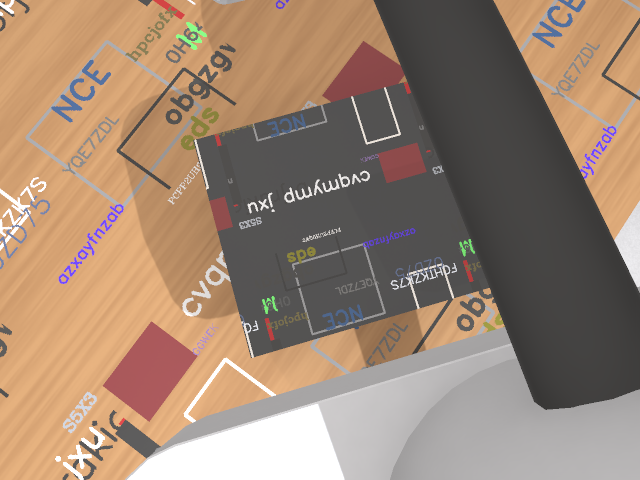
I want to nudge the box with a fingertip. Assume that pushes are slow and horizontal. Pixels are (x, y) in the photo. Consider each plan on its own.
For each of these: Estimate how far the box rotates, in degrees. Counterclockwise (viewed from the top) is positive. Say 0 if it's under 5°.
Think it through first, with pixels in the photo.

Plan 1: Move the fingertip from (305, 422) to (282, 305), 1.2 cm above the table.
Center of mass: (360, 217)
Looking along the push, its line passes 3.8 cm left of the center of mass.
Pushing on the left turns it clockwise.
Answer: -16

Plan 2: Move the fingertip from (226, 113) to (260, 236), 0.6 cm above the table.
Center of mass: (360, 217)
Looking along the push, its line passes 4.1 cm right of the center of mass.
Pushing on the right turns it counterclockwise.
Answer: 28

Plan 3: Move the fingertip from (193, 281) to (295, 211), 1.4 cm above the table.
Center of mass: (360, 217)
Looking along the push, its line passes 1.9 cm left of the center of mass.
Pushing on the left turns it clockwise.
Answer: -10
